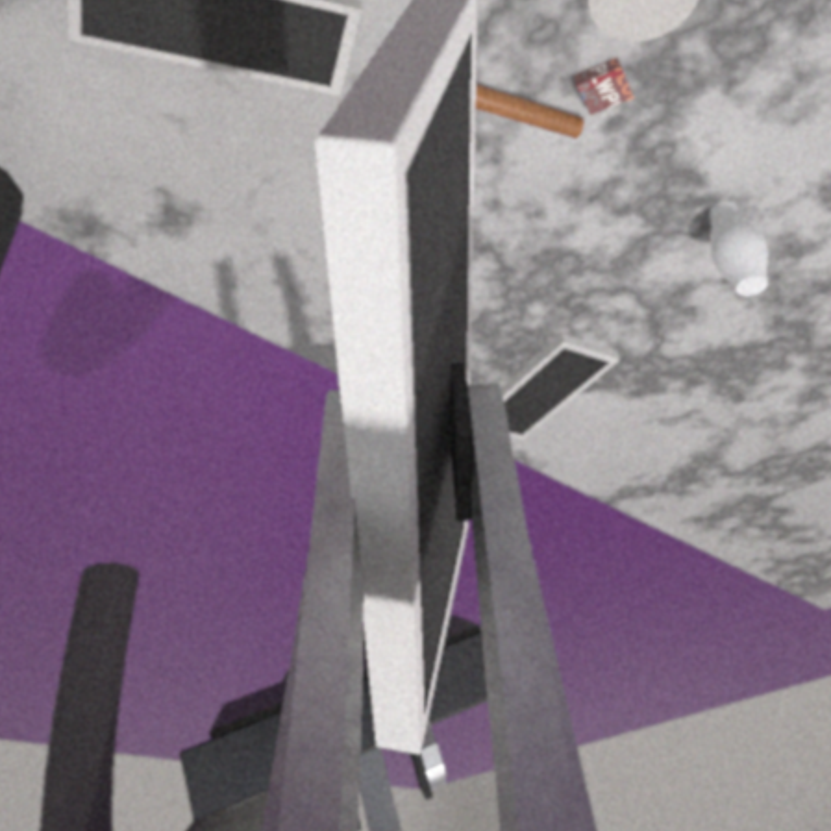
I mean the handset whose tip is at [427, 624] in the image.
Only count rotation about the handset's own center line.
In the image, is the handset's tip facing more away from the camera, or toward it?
away
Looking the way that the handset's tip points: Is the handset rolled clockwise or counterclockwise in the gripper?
clockwise
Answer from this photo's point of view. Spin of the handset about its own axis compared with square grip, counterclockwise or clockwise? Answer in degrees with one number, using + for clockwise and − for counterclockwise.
14.1
